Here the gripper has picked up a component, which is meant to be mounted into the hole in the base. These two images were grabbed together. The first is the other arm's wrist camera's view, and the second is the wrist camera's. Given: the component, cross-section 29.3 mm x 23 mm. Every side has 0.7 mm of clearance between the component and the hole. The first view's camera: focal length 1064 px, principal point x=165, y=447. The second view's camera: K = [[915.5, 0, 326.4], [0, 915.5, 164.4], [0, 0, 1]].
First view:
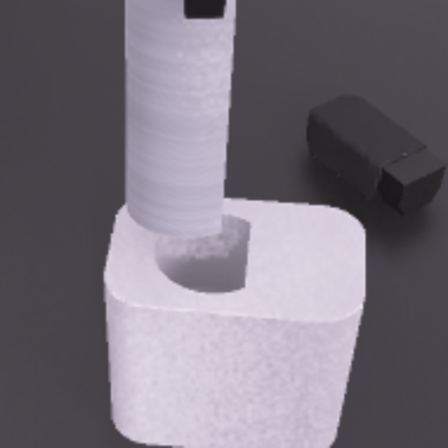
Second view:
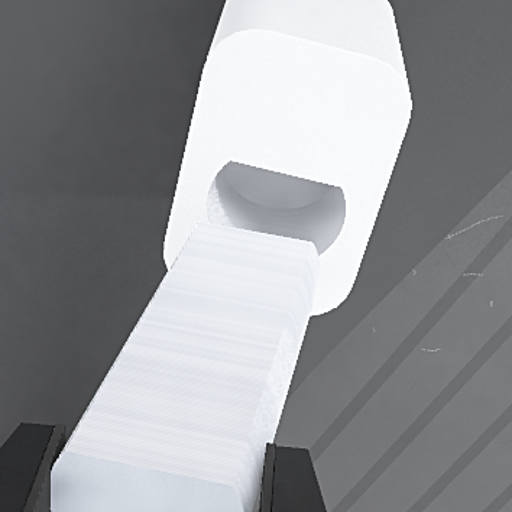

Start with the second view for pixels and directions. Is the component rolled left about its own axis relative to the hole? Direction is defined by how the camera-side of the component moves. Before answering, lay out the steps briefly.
Across its tip, its midline runs from x=185, y=253 to x=319, y=278
Matched to the hole, that would run from x=186, y=245 to x=317, y=286
So it's rolled about 8° left
So: yes
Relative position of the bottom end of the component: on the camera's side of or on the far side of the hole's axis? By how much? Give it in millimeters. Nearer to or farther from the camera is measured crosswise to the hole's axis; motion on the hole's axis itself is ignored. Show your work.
The second view: tip at x=252, y=265, hole at x=276, y=209
The first view: tip at x=184, y=205, hole at x=213, y=251
Let g be the gap along the axis, d the offset away from the second view's camera, and s the offset to the right in the second view
s ≈ -3.8 mm
In the second view it looks 12.4 mm out along the axis: 0.5 g + 0.87 d + 0.02 s = 12.4
In the first view it looks 11.0 mm out along the axis: 0.74 g - 0.06 d - 0.67 s = 11.0
Solving: g = 12.0 mm, d = 7.4 mm
So: 7.4 mm to the far side
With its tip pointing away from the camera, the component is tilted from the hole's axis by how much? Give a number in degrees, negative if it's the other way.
1
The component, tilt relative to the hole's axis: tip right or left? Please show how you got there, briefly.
Tip at x=252, y=265
50 mm back along its center line: x=183, y=424
If it were straight, that would be at x=229, y=436
The difference has a component of 46.9 px left
At about 6.22 px/mm, that's 46.9 / 6.22 = 7.5 mm
Its tail end leans asin(7.5 / 50) = 9° that way, so its tip points right
So: right
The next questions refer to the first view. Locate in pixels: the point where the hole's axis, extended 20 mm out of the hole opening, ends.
x=216, y=189
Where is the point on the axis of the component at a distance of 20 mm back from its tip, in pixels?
x=187, y=132
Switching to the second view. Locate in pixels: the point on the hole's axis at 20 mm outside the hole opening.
x=271, y=258
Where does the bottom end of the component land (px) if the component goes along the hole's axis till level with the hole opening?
x=256, y=236
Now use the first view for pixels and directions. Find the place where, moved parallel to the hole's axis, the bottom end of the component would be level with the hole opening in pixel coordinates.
x=183, y=242
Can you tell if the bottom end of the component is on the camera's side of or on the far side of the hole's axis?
far side
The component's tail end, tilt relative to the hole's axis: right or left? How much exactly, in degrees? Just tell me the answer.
1 deg right
